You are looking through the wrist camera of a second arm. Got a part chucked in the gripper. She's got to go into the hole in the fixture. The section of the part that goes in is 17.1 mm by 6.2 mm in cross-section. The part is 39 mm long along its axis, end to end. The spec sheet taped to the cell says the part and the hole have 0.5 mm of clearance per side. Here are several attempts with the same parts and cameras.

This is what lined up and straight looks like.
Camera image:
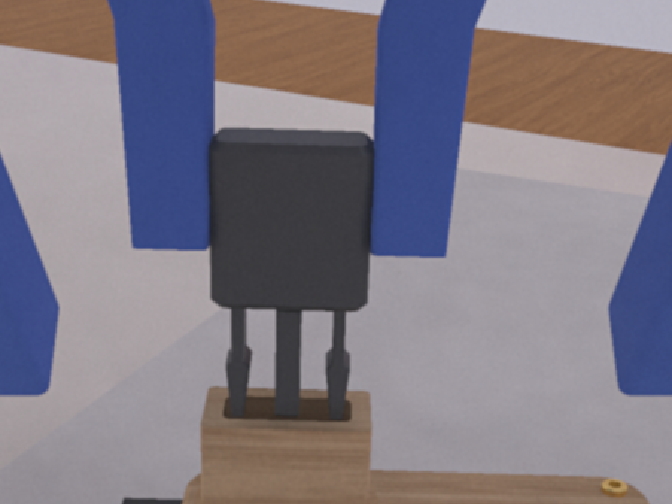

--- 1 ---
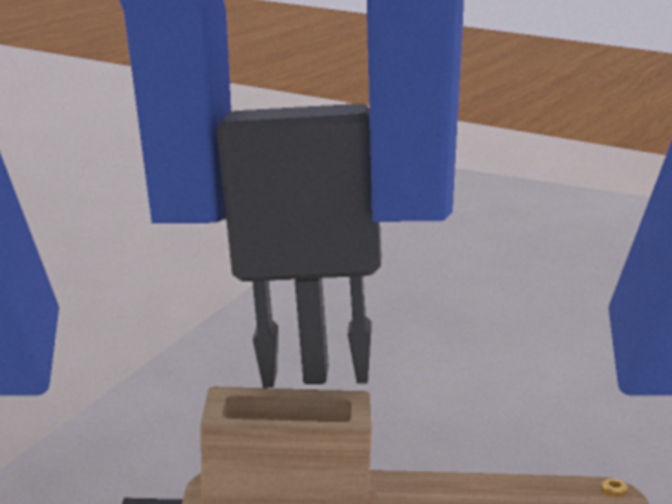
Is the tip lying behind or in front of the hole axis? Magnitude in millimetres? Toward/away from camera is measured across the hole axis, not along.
behind, 8 mm
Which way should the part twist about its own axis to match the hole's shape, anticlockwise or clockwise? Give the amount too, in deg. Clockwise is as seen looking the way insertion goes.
anticlockwise, 3°
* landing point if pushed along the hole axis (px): (316, 383)
